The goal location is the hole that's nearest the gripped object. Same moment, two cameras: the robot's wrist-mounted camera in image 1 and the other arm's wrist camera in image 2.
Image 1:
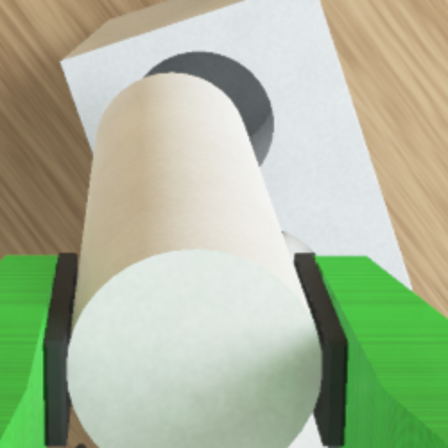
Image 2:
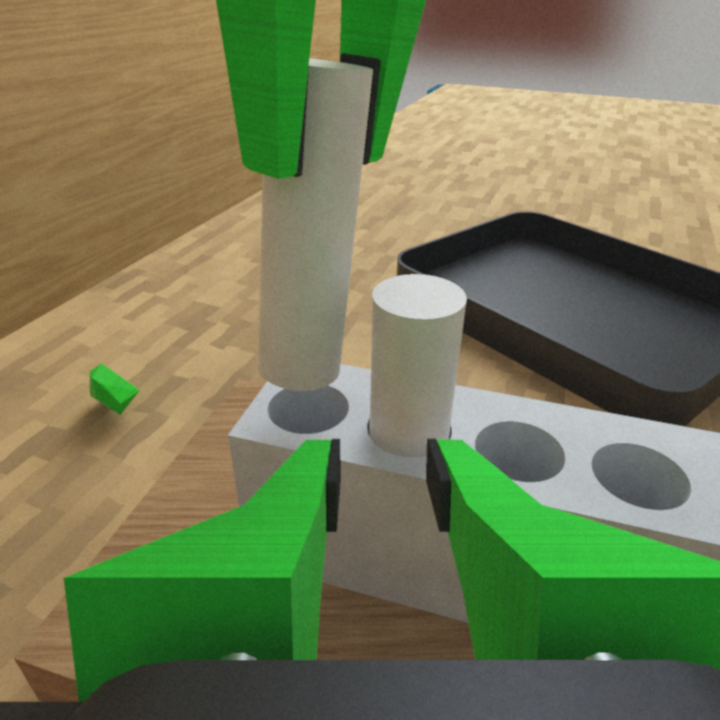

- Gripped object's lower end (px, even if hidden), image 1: [170, 145]
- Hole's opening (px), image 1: [199, 124]
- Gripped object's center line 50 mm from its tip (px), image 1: [181, 249]
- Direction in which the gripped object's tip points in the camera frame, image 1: [0.00, -0.22, 0.98]
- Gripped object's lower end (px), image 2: [298, 370]
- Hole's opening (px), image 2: [308, 406]
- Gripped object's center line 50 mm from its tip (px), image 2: [309, 208]
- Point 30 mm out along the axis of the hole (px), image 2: [304, 327]
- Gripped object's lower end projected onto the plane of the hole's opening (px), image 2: [301, 412]
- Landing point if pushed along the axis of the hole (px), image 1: [179, 124]

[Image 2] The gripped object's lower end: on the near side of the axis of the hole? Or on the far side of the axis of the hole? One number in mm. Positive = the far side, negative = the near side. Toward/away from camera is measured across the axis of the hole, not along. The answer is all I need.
-2.8

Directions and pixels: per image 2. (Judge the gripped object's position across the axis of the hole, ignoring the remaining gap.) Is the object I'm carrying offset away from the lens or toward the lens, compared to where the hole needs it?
It's offset toward the lens.

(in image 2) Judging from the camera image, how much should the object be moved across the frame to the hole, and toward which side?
2.4 mm toward the right

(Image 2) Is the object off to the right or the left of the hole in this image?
The left

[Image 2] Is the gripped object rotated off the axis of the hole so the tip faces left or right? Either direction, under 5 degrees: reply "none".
Left

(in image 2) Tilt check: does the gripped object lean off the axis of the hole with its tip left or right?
Left

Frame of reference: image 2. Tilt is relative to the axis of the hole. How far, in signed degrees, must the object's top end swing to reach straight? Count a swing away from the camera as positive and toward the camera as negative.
-4°

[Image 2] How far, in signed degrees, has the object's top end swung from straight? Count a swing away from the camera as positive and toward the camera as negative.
+4°

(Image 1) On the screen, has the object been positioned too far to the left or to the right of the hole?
It has been positioned too far to the left.
